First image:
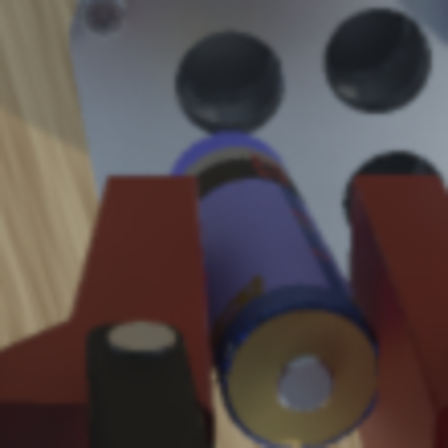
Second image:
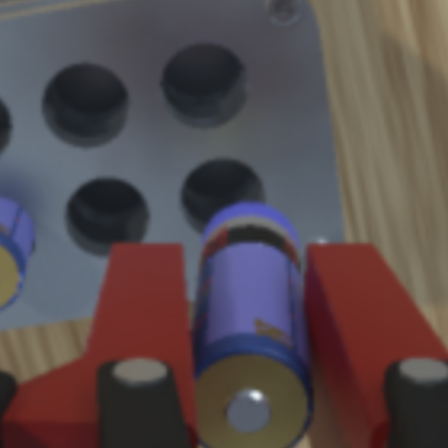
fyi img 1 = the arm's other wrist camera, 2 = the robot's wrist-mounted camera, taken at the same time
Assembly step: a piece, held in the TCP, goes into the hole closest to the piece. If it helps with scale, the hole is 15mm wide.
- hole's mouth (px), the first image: (230, 84)
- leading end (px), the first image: (227, 190)
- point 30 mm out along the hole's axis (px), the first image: (242, 149)
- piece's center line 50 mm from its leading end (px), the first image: (303, 380)
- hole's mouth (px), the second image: (222, 199)
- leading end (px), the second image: (249, 248)
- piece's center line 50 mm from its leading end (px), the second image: (248, 408)
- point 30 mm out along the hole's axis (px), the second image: (234, 261)
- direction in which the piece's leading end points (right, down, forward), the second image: [0.09, -0.38, 0.92]
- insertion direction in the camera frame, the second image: [0.01, -0.39, 0.92]
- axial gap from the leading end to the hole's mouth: 0.0343 m
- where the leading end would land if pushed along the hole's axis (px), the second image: (234, 179)
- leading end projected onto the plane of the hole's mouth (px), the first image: (215, 110)
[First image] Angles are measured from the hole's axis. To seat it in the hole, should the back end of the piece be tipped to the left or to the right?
left
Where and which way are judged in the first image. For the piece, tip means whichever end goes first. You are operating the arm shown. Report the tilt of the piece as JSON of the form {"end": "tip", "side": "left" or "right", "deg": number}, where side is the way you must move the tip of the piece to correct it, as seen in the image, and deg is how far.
{"end": "tip", "side": "right", "deg": 5}
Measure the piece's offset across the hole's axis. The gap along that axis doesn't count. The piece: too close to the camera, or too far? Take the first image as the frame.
Too far
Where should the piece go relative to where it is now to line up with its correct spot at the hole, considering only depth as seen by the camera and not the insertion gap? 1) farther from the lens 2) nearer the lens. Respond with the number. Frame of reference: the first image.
2
